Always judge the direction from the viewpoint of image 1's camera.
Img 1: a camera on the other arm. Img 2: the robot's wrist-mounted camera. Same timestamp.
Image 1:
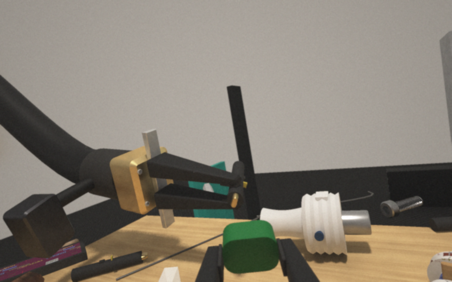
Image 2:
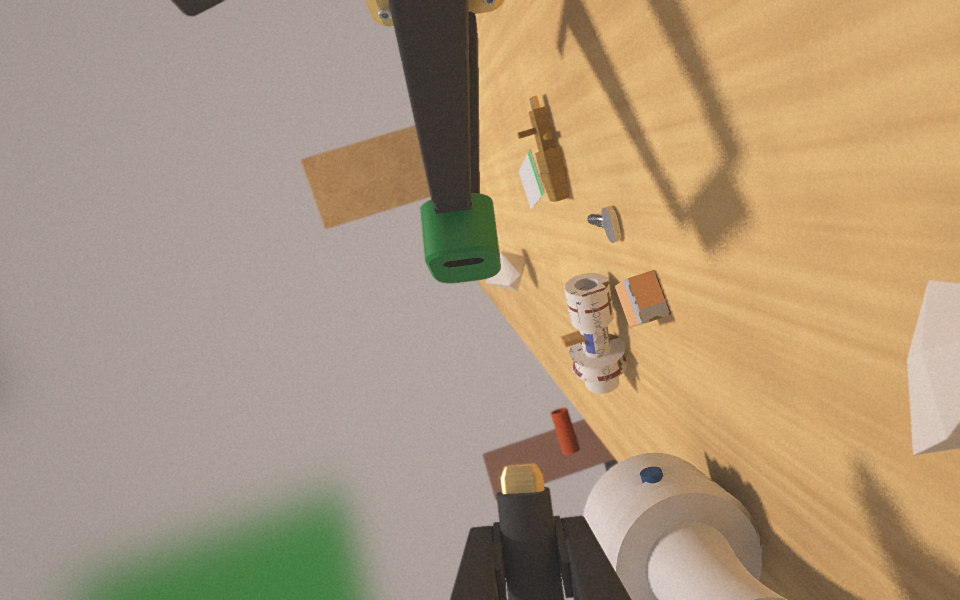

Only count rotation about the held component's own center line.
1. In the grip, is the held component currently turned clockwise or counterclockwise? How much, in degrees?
clockwise, 20°

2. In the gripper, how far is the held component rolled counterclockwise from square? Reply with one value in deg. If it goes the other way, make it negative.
-20
